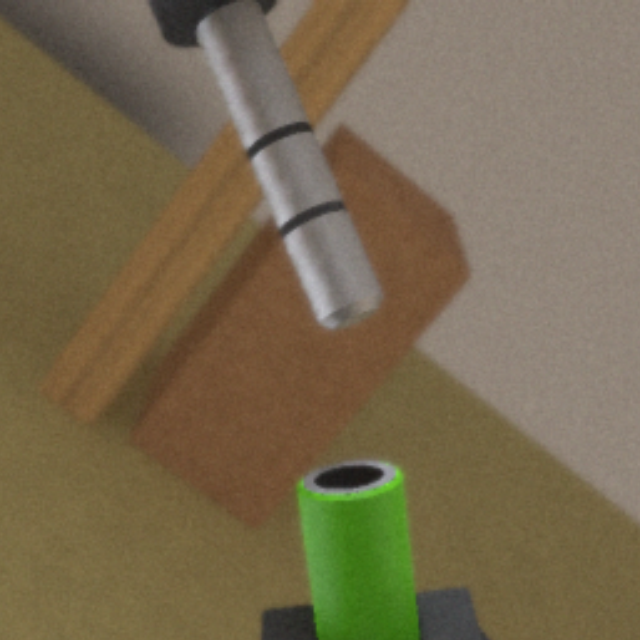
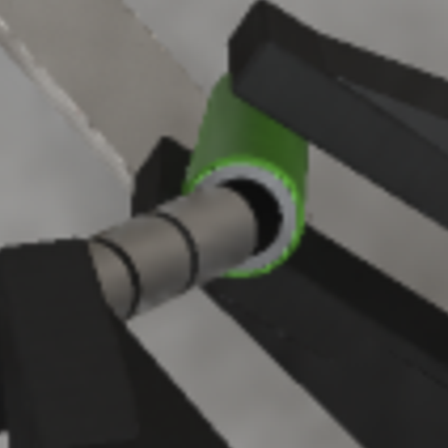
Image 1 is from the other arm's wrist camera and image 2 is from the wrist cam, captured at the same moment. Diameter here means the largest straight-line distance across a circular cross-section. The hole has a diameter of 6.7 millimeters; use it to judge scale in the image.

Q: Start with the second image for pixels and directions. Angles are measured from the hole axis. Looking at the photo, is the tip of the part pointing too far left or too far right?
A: It's pointing too far right.
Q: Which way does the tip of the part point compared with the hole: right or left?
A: Right
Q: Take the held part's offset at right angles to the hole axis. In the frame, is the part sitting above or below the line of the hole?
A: Above
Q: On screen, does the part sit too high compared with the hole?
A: Yes
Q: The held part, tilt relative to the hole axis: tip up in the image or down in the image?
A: Up
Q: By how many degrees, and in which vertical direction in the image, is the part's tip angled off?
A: 3° up
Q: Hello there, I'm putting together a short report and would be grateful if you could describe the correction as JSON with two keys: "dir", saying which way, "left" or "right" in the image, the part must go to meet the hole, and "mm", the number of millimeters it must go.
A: {"dir": "right", "mm": 1}
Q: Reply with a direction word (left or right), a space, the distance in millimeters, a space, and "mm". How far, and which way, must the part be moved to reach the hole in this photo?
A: right 1 mm
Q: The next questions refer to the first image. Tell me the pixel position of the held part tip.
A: (355, 319)
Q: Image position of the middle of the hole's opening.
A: (349, 477)
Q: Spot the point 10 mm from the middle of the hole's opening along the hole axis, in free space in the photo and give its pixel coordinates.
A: (336, 373)
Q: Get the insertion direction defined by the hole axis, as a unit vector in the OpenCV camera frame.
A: [0.12, 0.90, 0.41]
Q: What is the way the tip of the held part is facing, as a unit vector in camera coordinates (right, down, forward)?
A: [0.39, 0.92, 0.02]
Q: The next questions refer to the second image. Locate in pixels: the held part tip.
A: (225, 224)
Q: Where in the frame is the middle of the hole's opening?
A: (240, 218)
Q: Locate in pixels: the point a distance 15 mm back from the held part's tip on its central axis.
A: (113, 276)
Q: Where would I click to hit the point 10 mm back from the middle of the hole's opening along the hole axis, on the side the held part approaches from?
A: (234, 250)
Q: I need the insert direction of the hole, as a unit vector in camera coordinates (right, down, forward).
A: [0.26, -0.28, 0.93]
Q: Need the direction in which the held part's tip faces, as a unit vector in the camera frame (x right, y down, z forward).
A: [0.67, -0.26, 0.69]
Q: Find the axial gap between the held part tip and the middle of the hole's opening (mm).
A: 14 mm
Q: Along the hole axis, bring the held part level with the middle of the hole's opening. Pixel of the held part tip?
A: (234, 180)
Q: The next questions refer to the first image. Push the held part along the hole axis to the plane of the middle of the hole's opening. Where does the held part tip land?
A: (372, 467)
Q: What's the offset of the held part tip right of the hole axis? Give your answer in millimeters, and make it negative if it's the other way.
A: +2
